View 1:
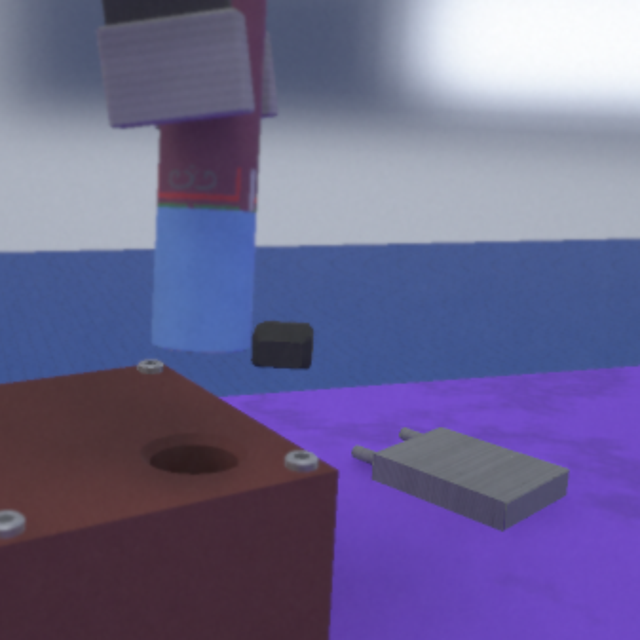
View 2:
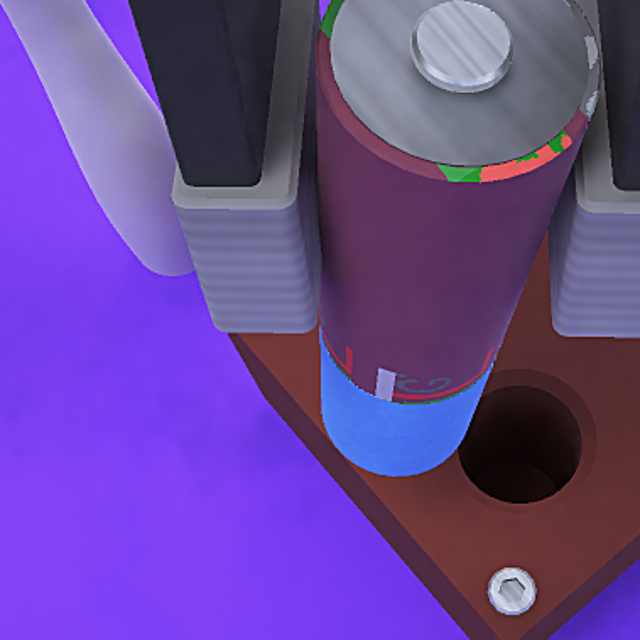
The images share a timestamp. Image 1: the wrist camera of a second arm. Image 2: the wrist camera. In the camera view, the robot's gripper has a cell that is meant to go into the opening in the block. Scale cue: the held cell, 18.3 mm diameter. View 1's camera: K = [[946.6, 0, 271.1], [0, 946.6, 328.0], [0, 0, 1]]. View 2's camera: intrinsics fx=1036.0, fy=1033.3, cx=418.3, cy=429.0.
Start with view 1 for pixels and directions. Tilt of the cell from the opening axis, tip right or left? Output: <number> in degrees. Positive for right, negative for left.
-1

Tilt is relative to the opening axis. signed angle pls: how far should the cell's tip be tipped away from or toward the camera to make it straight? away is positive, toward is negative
+8°

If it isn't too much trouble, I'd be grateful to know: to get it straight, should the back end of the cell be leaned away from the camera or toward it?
Toward

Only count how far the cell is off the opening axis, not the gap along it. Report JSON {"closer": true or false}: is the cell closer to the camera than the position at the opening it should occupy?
{"closer": true}

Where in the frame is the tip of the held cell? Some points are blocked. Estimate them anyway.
(201, 346)

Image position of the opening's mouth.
(194, 452)

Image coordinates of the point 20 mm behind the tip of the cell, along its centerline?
(205, 238)

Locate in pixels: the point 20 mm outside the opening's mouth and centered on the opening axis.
(195, 361)

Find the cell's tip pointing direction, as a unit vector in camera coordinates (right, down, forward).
[-0.05, 0.99, 0.11]

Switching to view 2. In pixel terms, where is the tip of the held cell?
(396, 405)

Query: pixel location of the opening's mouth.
(519, 439)

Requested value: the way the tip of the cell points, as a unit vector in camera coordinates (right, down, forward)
[-0.08, 0.32, 0.94]

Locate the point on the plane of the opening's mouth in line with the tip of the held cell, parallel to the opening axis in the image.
(411, 469)

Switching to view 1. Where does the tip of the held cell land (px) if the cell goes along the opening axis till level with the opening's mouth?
(198, 485)
